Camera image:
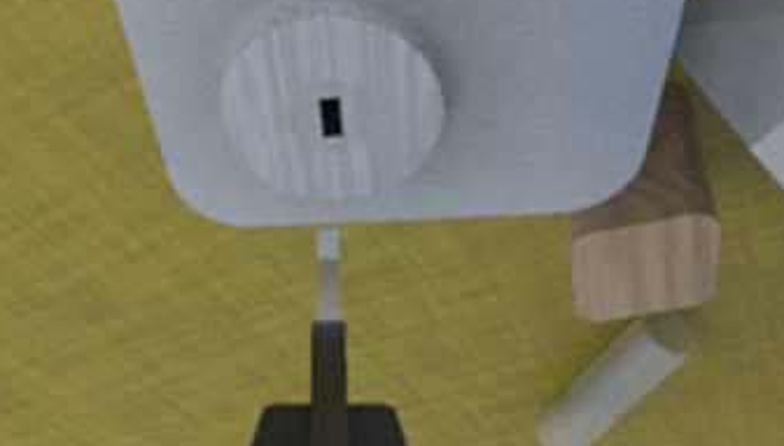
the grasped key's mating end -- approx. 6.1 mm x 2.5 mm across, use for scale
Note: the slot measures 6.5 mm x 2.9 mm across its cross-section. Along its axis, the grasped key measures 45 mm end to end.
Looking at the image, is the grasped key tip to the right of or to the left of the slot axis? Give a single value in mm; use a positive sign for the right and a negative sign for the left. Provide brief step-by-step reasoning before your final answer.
Tip at (328, 234), slot at (331, 117)
Gap along the axis ≈ 20.4 mm
Pushed straight in, it lands at (331, 117)
Its miss has a component of 0.5 px to the right
Scale that way ≈ 7.58 px/mm
Offset = 0.5 / 7.58 = 0.1 mm
So: 0.1

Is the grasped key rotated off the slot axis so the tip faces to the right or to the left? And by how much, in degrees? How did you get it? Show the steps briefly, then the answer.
Tip at (328, 234)
20 mm back along its center line: (328, 361)
If it were straight, that would be at (323, 369)
The difference has a component of 4.4 px to the right
At about 8.96 px/mm, that's 4.4 / 8.96 = 0.5 mm
Its back end leans asin(0.5 / 20) = 1° that way, so its tip points to the left
So: left, 1°

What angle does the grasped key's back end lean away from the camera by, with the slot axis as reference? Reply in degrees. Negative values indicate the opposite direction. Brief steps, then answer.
If it were straight, the grasped key would be seen about 47° from end-on
It's seen about 43° from end-on
Its back end leans 47 - 43 = 4° nearer to the camera, so its tip points further from the camera
So: -4

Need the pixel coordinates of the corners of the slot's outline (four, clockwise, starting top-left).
(317, 97), (340, 96), (344, 136), (322, 137)
